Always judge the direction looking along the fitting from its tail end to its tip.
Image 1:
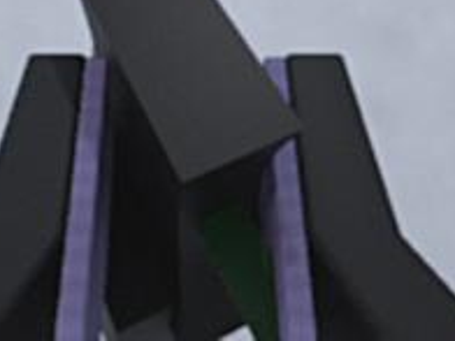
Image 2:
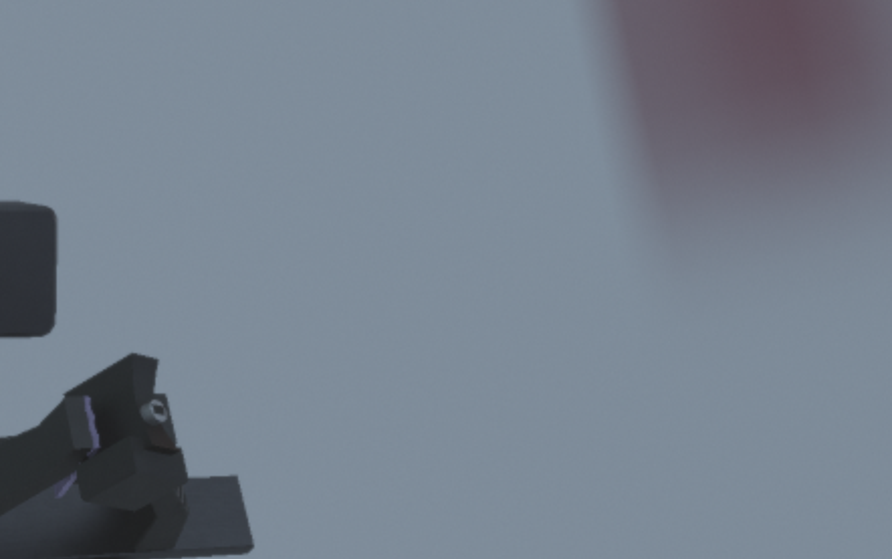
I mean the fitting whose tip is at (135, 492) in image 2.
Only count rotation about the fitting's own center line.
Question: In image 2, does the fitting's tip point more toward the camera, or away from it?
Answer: toward

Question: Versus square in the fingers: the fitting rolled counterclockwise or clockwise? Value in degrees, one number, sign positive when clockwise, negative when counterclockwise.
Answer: -26
